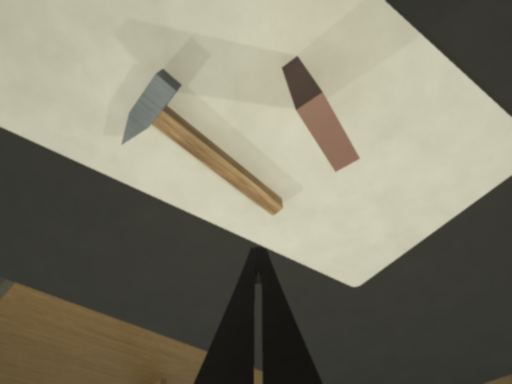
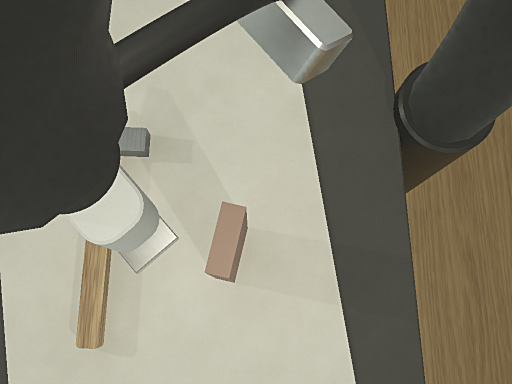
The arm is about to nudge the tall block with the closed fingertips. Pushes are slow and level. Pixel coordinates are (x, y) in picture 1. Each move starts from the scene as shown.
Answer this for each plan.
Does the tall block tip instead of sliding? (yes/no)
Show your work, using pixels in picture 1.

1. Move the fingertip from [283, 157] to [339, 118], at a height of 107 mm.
Center of mass: [313, 104]
The push is 107 mm up, and the edge of the base is 9 mm past the center of mass.
Tipping takes table friction over about 0.1, and most tables have more.
Answer: yes

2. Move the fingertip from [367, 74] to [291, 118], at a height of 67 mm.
Center of mass: [313, 104]
The push is 67 mm up, and the edge of the base is 9 mm past the center of mass.
Tipping takes table friction over about 0.1, and most tables have more.
Answer: yes
